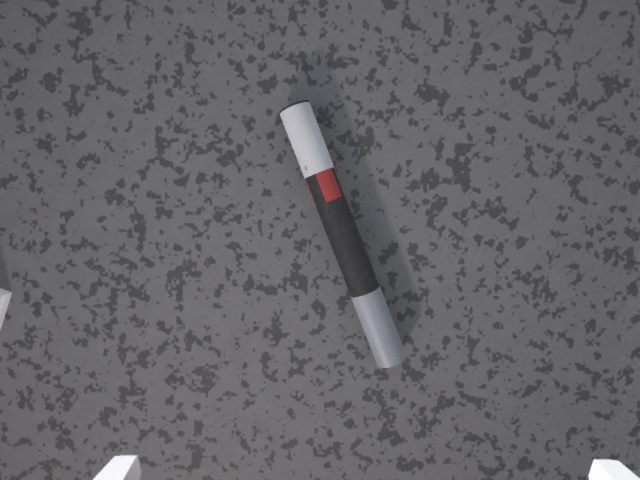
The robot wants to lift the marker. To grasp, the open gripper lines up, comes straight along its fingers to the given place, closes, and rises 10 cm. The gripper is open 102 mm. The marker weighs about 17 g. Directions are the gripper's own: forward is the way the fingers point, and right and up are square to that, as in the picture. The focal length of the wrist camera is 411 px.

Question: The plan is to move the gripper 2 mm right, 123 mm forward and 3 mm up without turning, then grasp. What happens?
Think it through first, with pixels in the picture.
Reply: Open fingertips: [244, 250] and [446, 251]
Their height above the table: 13 mm
Way in: clear.
The fingers overlap it by 4 mm from their tips.
They meet a corner or a slope.
That's too steep for friction to hold.
Answer: It slips out of the fingers as they lift.
